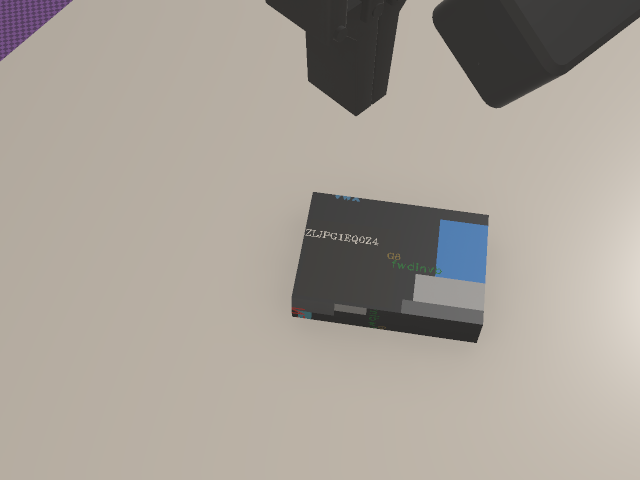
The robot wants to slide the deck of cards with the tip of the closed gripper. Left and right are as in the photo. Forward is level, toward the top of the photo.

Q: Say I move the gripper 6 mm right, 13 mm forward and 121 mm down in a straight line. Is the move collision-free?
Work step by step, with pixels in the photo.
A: Path of the gripper's tip: [346, 87] to [348, 253]
Height above the table: 157 mm to 37 mm
Nothing is in the way.
Answer: Yes
